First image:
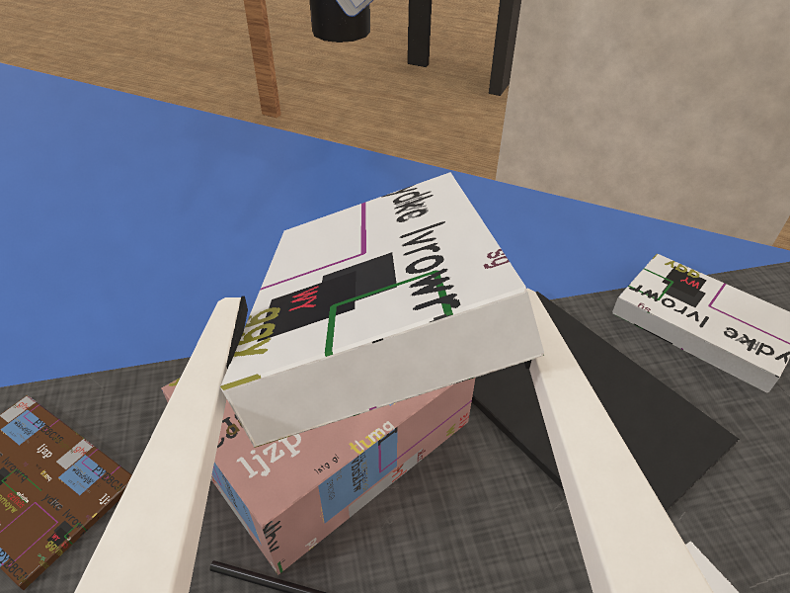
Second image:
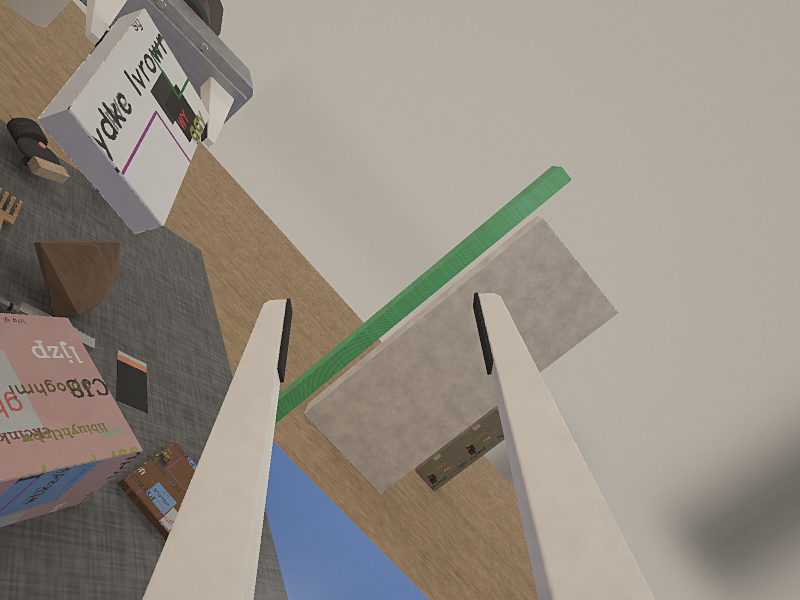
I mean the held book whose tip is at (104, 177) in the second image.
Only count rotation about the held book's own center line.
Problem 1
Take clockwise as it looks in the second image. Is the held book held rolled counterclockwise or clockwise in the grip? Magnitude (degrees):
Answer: Clockwise, 18°
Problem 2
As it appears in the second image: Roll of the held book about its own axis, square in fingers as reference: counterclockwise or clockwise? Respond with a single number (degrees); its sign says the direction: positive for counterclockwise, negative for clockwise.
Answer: -18
